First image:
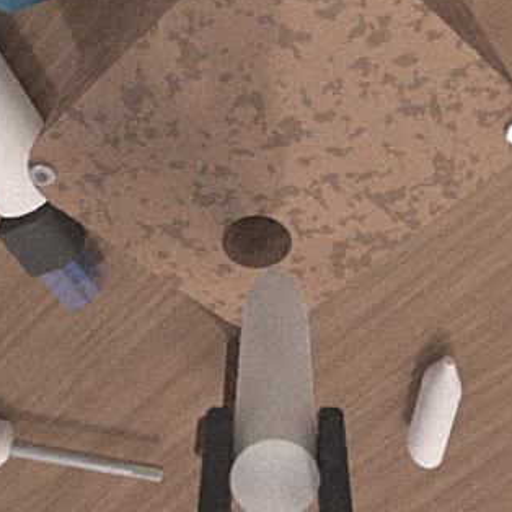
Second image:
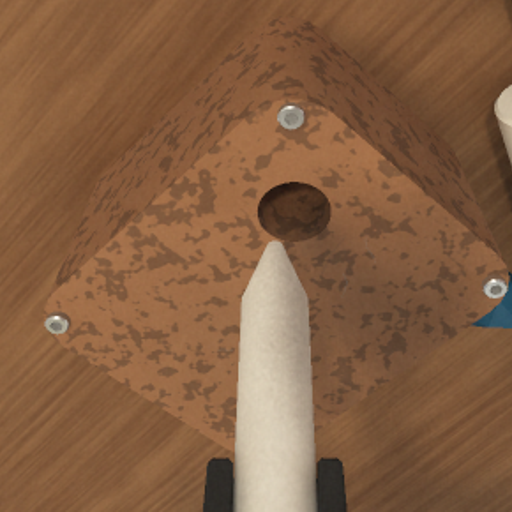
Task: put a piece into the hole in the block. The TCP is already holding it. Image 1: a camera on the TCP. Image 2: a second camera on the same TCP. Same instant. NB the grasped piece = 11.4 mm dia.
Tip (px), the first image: (275, 271)
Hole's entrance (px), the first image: (256, 242)
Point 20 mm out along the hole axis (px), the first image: (253, 336)
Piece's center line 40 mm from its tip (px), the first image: (274, 473)
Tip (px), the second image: (274, 245)
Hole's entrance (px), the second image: (294, 212)
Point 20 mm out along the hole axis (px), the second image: (297, 297)
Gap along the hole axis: 8 mm
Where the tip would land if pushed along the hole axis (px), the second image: (274, 216)
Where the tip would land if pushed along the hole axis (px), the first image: (275, 238)
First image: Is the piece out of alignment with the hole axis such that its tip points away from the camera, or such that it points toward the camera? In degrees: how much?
Away, 15°
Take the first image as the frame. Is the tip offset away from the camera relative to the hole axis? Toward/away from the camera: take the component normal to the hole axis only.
No
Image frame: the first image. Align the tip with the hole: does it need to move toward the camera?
No
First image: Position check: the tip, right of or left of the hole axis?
Right
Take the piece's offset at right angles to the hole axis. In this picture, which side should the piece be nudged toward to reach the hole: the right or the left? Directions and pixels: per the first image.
It should be nudged toward the left.
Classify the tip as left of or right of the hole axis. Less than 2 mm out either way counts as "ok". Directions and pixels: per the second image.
Left
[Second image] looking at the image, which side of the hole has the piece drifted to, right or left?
left
